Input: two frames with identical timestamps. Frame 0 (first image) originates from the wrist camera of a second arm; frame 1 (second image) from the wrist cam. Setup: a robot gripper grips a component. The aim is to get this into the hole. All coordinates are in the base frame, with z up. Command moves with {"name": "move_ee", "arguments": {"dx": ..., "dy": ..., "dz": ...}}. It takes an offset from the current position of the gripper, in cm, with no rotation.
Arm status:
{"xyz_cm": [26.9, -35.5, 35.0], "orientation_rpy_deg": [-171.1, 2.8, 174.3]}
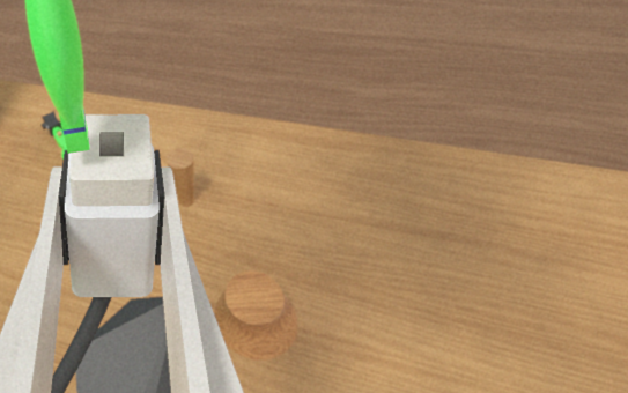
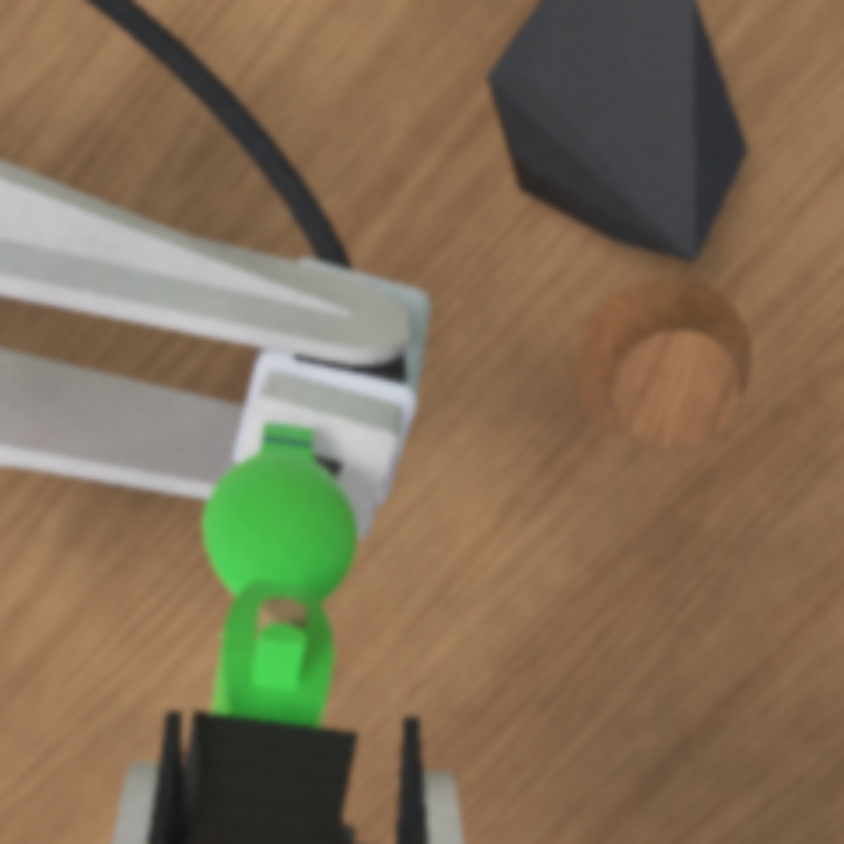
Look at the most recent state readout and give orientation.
[-171.1, 2.8, 174.3]
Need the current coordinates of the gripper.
[26.9, -35.5, 35.0]
